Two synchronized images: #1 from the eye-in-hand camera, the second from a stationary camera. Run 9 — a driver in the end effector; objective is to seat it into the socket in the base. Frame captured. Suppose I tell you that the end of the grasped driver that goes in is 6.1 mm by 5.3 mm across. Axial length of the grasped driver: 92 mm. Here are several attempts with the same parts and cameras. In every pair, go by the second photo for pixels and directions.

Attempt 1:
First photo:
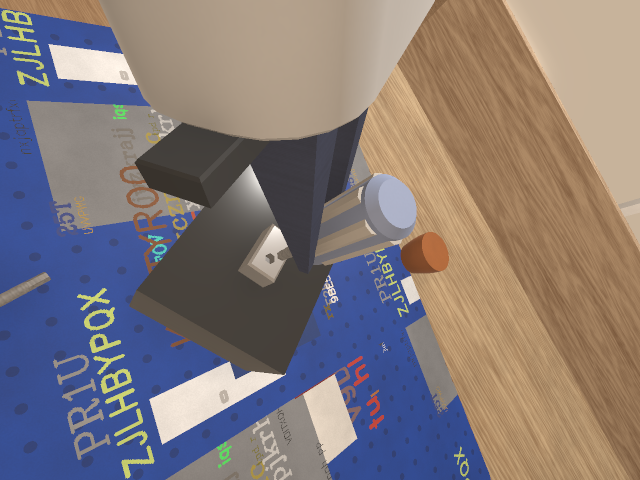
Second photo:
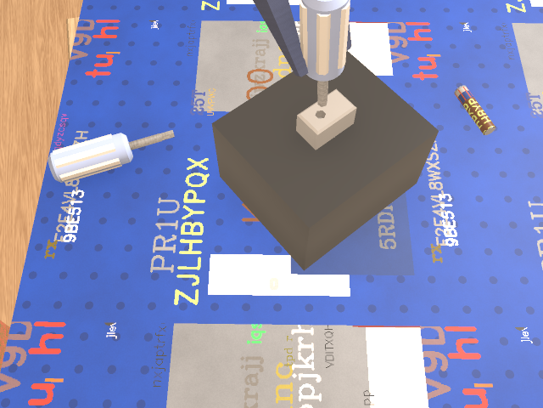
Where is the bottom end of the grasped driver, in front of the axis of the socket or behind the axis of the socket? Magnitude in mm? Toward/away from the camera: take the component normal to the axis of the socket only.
1.8 mm in front
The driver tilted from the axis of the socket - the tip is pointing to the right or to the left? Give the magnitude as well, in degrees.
3° right

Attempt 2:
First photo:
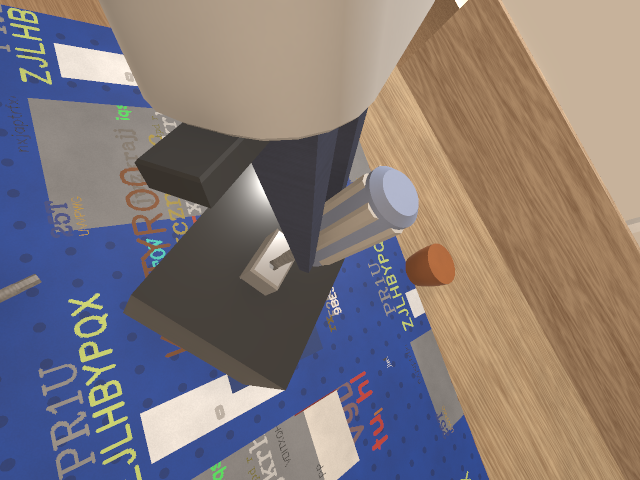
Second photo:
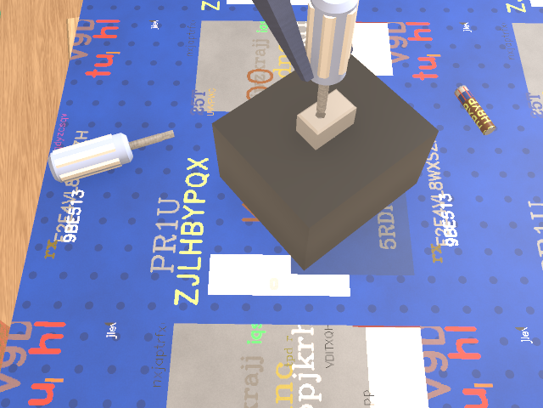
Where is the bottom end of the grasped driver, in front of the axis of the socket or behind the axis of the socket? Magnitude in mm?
0.0 mm
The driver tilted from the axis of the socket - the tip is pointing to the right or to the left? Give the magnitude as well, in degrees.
0°

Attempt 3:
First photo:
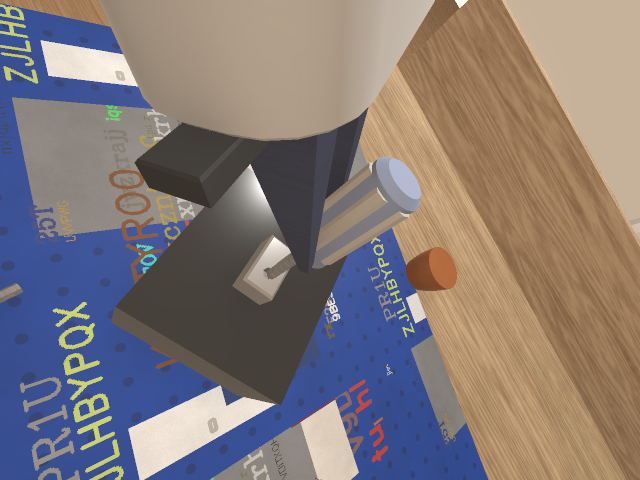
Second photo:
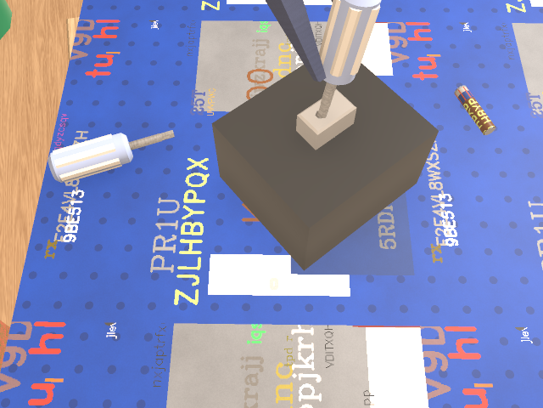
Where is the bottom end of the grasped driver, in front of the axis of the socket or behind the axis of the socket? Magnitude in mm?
1.0 mm in front
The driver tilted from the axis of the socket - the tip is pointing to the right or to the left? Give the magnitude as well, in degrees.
7° left

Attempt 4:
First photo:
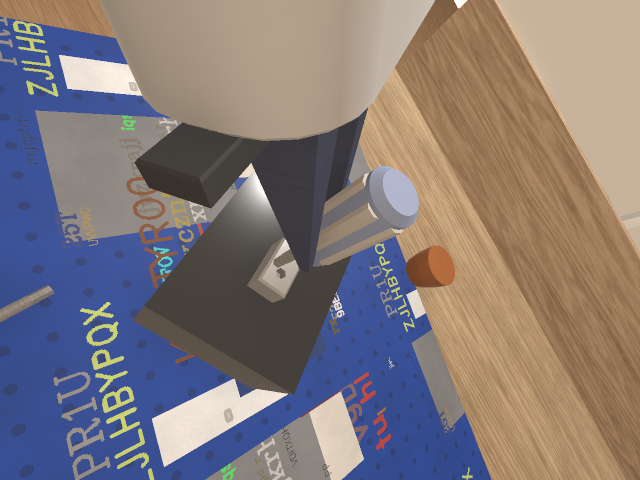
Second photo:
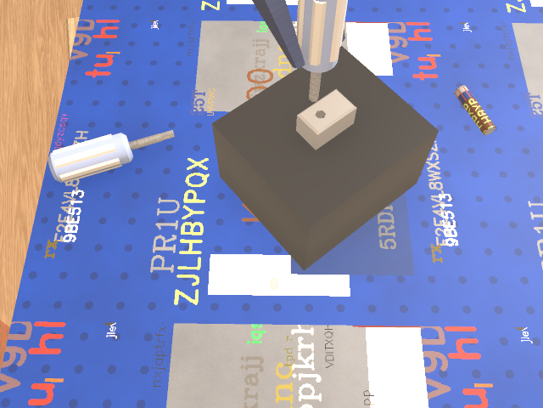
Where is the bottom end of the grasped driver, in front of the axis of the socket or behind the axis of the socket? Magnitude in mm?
4.9 mm behind
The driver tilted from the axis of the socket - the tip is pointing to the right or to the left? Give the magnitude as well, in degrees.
0°

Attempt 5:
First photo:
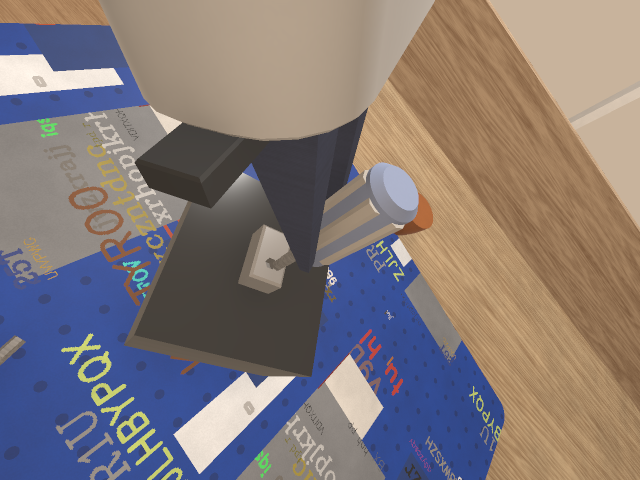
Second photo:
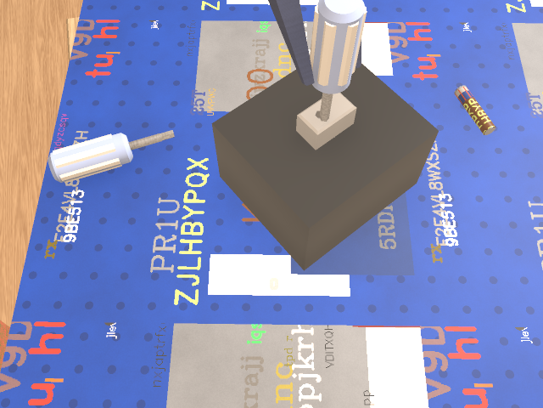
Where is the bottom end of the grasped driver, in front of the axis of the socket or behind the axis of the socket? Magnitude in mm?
2.6 mm in front
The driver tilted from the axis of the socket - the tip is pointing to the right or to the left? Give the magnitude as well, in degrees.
1° left

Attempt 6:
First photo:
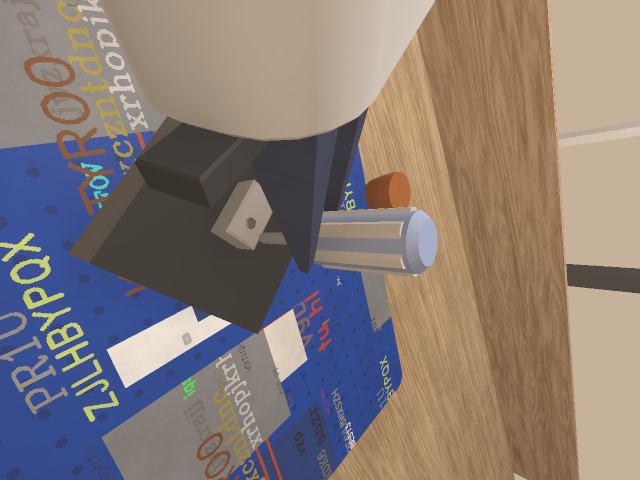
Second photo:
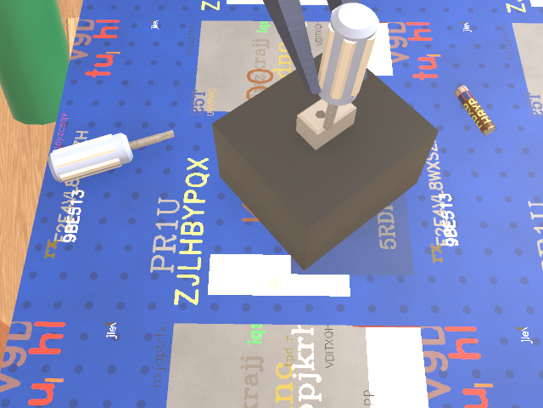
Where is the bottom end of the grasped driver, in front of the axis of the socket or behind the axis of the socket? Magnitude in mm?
9.0 mm in front
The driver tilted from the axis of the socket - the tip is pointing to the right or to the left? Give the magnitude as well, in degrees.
4° left
